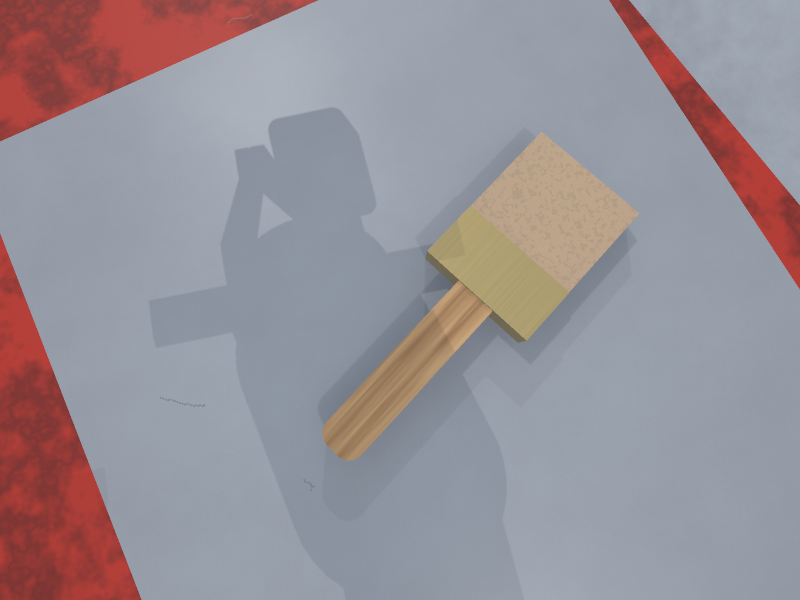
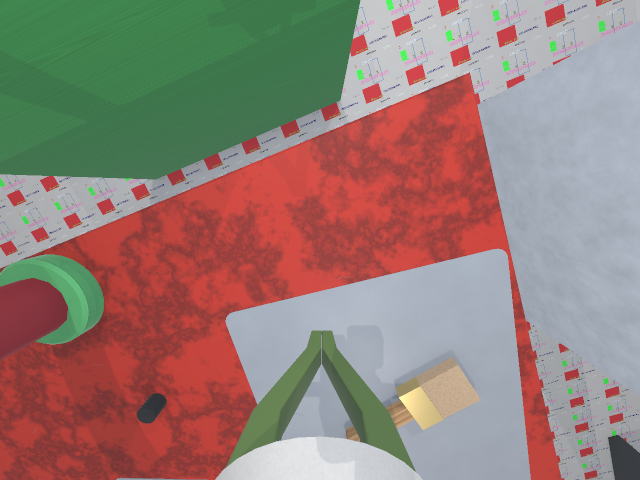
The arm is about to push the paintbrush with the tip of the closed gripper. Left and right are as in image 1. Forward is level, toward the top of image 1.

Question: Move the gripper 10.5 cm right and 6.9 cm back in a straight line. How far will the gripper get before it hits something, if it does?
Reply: All the way
